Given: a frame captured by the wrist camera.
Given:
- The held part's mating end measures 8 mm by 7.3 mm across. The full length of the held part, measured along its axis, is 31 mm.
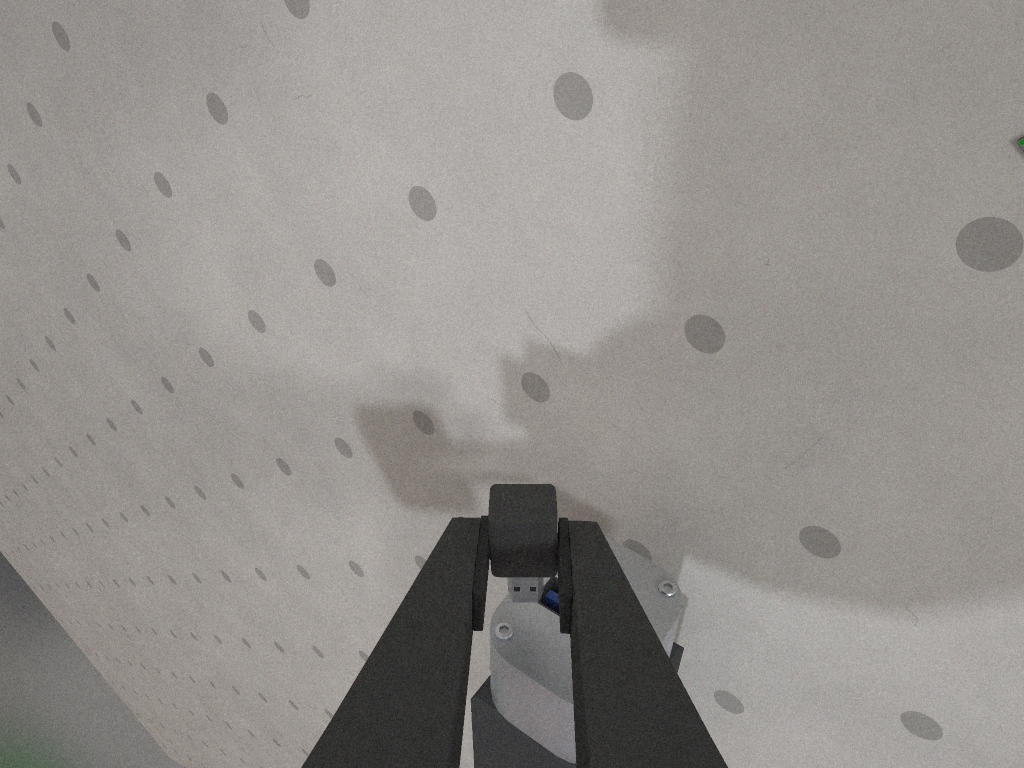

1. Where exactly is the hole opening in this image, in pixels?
(559, 597)
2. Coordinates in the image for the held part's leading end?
(525, 588)
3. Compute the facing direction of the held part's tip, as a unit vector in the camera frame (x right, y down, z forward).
[0.04, 0.73, 0.69]
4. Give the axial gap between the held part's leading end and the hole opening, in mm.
11
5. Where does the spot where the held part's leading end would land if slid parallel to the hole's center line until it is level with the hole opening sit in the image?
(525, 617)
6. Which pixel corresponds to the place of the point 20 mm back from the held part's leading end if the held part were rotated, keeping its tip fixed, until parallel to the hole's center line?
(527, 531)
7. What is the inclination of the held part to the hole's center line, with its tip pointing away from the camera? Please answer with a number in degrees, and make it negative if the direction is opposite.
4
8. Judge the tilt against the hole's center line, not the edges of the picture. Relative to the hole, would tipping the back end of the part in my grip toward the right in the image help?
Yes
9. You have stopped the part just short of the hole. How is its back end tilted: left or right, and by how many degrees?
Left, 2°
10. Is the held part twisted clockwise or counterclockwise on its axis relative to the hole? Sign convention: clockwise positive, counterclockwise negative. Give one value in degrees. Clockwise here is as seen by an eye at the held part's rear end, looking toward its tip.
-34
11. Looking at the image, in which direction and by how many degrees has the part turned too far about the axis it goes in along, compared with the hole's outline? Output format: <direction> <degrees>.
counterclockwise 34
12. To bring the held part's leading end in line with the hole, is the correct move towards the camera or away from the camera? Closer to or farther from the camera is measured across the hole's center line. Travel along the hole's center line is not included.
Away
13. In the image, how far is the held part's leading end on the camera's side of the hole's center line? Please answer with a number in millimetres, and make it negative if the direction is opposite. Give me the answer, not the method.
6
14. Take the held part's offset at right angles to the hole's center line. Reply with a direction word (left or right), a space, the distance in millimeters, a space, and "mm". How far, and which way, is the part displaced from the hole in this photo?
left 8 mm
